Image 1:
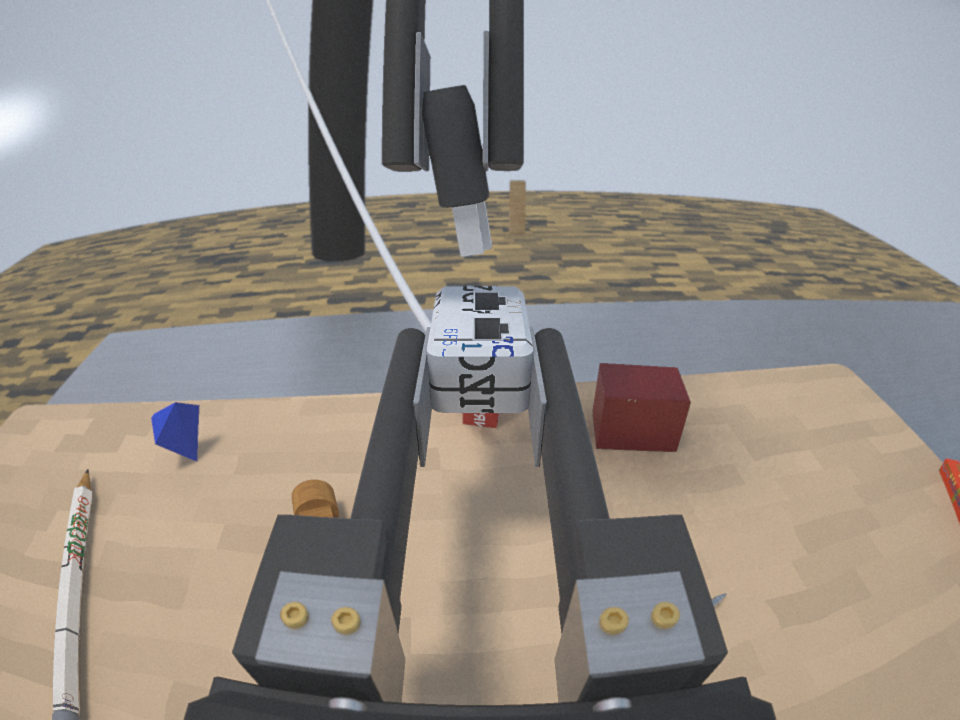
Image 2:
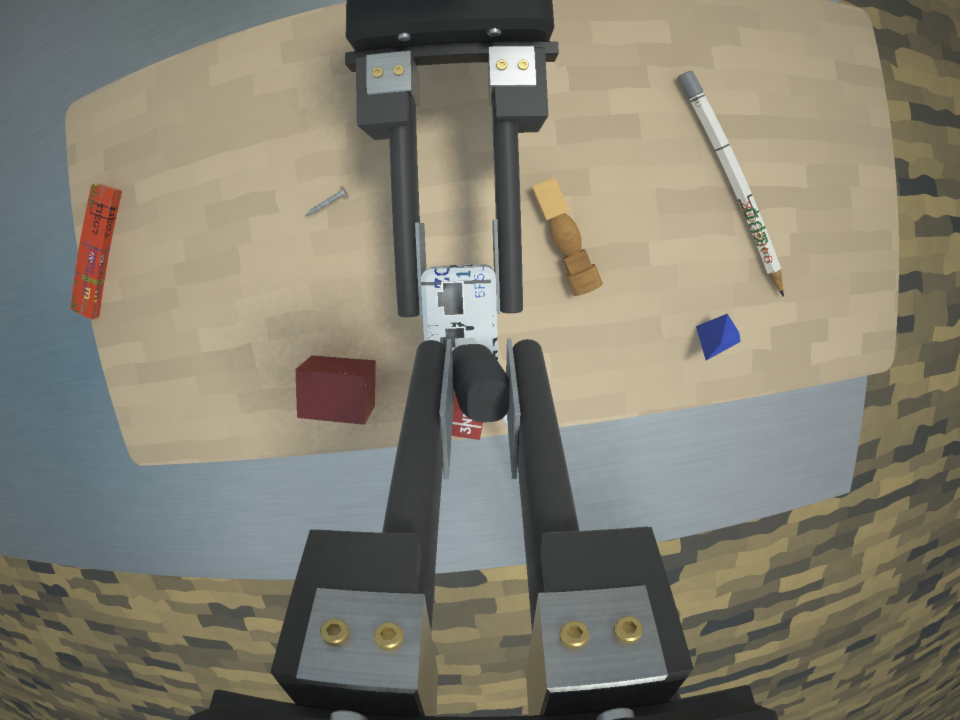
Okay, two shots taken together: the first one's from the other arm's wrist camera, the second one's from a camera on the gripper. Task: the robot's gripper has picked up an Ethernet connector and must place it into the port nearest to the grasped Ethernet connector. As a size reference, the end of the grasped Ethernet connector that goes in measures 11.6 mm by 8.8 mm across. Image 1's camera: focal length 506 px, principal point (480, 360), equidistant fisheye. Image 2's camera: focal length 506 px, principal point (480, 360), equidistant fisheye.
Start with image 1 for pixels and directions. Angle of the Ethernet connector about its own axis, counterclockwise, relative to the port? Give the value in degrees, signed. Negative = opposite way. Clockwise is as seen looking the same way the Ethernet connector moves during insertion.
-2
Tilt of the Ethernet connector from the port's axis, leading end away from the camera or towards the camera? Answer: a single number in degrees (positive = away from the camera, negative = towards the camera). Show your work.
If it were straight, the Ethernet connector would be seen about 70° from end-on
It's seen about 73° from end-on
Its back end leans 73 - 70 = 3° away from the camera, so its leading end points towards the camera
Final answer: -3
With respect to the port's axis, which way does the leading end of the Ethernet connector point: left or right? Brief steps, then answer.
Leading end at (473, 249)
30 mm back along its center line: (455, 149)
If it were straight, that would be at (472, 148)
The difference has a component of 17.2 px left
At about 3.64 px/mm, that's 17.2 / 3.64 = 4.7 mm
Its back end leans asin(4.7 / 30) = 9° that way, so its leading end points right
Final answer: right
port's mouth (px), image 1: (486, 300)
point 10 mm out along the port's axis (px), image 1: (487, 271)
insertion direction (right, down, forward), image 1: [0.00, 0.84, 0.54]
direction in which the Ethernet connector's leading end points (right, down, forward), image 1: [0.16, 0.85, 0.50]
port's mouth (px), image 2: (455, 343)
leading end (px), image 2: (464, 353)
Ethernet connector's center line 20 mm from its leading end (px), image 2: (473, 370)
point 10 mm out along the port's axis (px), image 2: (454, 349)
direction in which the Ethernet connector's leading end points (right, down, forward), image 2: [-0.16, -0.28, 0.95]
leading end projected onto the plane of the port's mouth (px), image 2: (465, 343)
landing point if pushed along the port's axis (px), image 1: (473, 301)
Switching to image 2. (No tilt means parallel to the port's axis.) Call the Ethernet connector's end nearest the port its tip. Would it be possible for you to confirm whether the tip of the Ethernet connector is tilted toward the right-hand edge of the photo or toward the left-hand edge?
It is tilted toward the left-hand edge.
